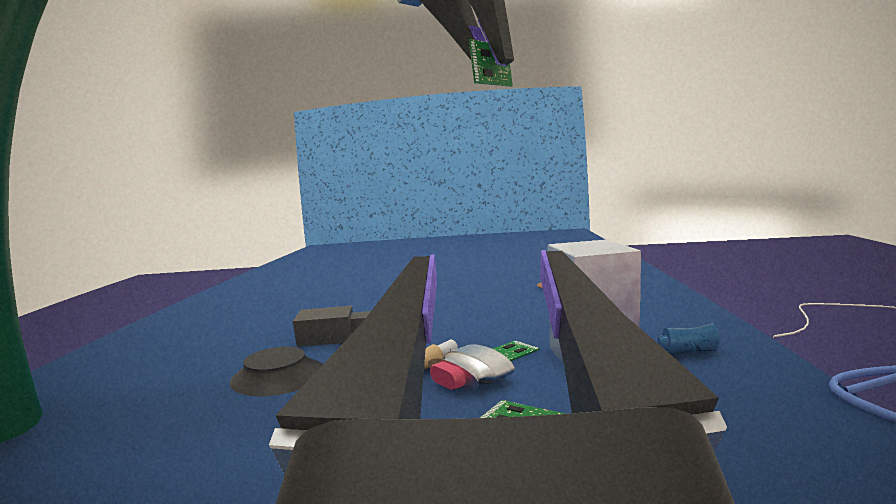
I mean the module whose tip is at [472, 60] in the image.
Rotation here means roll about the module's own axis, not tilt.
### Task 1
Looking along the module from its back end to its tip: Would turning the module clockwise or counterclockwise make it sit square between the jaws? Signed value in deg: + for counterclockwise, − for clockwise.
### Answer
-17.5
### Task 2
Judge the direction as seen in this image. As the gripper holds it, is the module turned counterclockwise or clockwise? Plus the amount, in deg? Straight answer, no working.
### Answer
Clockwise, 17.5°
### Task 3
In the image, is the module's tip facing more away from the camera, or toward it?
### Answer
Toward
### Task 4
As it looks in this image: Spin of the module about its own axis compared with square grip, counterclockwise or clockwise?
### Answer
Clockwise
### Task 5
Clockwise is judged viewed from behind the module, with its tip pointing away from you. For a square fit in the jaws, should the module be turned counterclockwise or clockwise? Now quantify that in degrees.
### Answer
Clockwise, 17.5°
